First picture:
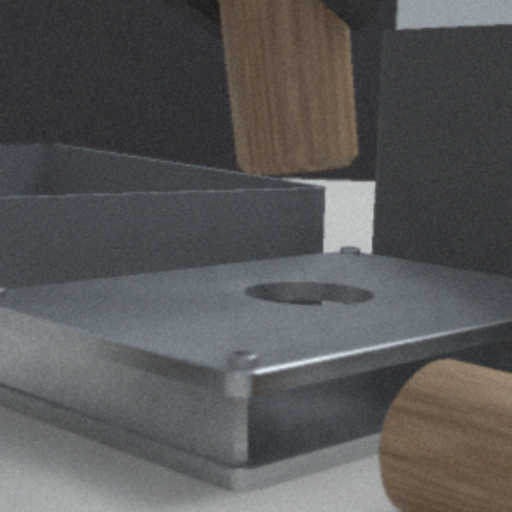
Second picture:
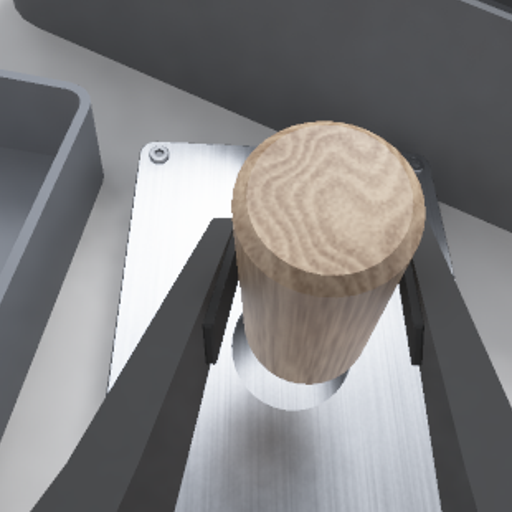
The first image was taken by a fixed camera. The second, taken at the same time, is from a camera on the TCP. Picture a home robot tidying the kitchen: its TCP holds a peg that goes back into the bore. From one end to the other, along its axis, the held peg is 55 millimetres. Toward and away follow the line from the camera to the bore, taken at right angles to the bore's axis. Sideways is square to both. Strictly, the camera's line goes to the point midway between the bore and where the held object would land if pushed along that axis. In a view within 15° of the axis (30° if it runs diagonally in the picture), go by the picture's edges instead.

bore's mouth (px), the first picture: [309, 293]
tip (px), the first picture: [298, 170]
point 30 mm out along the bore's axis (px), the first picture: [314, 147]
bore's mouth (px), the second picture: [293, 344]
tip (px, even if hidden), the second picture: [307, 319]
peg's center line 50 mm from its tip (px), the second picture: [327, 211]
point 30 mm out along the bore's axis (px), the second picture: [314, 294]
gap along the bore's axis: 25.5 mm
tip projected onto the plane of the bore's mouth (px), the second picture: [289, 359]
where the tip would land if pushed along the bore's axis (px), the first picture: [295, 293]
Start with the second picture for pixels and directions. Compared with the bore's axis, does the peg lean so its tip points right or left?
right
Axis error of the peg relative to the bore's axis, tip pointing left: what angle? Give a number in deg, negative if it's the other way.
-4
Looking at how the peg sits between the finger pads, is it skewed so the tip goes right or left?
left
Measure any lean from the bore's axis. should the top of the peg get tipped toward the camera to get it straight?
no
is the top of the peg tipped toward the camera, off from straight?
yes
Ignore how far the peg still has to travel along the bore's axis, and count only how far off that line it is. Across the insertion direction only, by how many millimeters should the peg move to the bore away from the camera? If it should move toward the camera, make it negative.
+3.5 mm
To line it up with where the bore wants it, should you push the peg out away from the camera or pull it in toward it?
Push out
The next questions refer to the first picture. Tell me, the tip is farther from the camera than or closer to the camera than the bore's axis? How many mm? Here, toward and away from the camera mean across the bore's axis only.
closer, 1.8 mm
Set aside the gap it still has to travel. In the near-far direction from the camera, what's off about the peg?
It's too near the camera.
